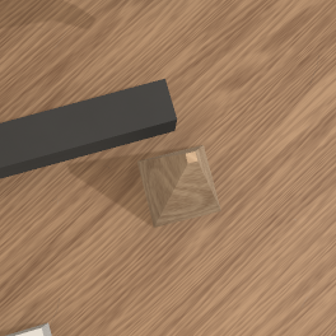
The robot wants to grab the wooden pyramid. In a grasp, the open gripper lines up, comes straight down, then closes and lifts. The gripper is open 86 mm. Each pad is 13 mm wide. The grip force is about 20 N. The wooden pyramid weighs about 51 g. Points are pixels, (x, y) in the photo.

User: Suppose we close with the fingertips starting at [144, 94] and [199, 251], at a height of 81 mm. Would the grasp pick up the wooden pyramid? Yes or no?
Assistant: Yes
